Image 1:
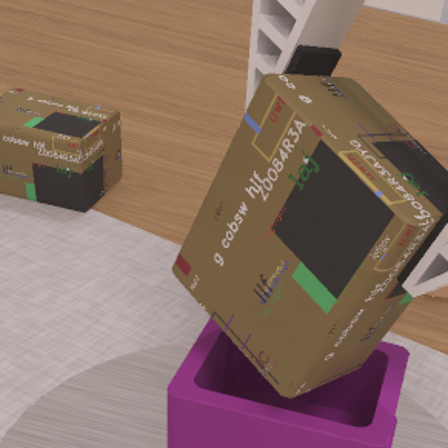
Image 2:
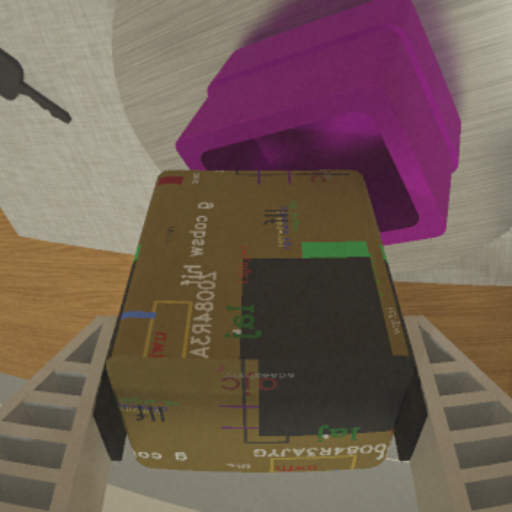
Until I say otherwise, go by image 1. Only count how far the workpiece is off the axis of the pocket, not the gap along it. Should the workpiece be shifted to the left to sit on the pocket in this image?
No
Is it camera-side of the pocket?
No.
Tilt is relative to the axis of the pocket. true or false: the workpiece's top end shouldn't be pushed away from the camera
false
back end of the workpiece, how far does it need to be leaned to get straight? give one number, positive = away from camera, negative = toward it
+3°
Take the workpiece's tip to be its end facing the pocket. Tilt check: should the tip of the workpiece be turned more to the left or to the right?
right
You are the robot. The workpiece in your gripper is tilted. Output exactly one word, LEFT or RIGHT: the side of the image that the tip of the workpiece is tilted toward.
LEFT
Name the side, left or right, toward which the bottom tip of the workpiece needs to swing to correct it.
right
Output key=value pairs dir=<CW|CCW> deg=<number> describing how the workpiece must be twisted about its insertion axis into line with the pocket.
dir=CCW deg=28
